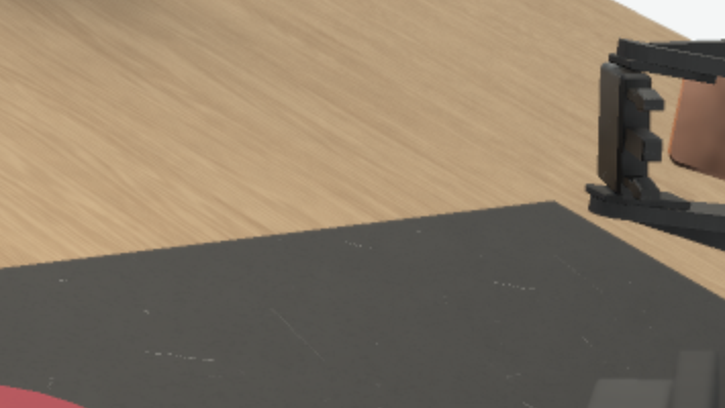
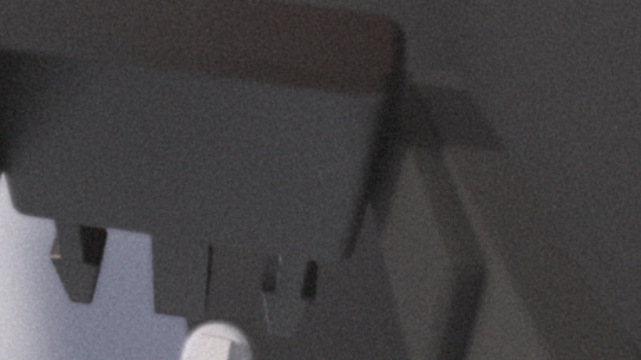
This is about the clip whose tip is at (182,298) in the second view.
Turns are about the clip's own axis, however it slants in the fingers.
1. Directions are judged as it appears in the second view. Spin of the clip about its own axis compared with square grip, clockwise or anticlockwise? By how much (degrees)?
clockwise, 9°

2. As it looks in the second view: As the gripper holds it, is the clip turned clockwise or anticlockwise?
clockwise
